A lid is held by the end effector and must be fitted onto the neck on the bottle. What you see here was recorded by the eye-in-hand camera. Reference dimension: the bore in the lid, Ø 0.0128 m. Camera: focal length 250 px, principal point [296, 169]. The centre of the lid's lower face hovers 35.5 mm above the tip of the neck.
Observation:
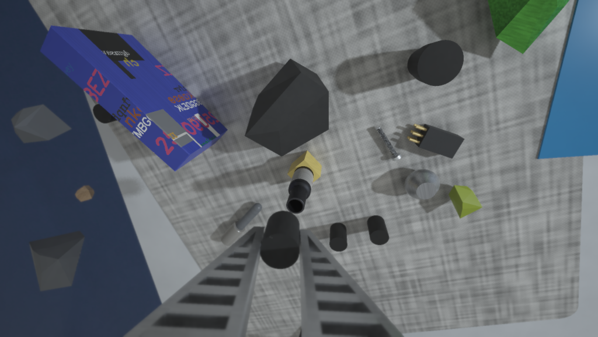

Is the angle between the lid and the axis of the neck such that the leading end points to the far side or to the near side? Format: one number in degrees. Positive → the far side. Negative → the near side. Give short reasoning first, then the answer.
If it were straight, the lid would be seen about 38° from end-on
It's seen about 27° from end-on
Its tail end leans 38 - 27 = 11° to the near side, so its leading end points to the far side
So: +11

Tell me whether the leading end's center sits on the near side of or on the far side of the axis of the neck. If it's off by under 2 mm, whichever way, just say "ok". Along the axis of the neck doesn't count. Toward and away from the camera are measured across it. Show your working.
Leading end at [283, 225], neck at [295, 206]
Gap along the axis ≈ 35.5 mm
Pushed straight on, it lands at [294, 190]
Its miss has a component of 15.0 px to the near side
Scale that way ≈ 1.4 px/mm
Offset = 15.0 / 1.4 = 10.7 mm
So: Near side

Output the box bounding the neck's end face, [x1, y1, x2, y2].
[286, 198, 304, 214]

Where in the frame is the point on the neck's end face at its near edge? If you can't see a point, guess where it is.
[297, 198]

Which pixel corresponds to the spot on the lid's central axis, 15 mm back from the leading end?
[281, 242]

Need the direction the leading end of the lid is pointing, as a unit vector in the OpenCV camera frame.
[0.01, -0.24, 0.97]

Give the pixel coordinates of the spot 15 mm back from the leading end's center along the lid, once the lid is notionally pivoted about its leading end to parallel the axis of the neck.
[276, 247]
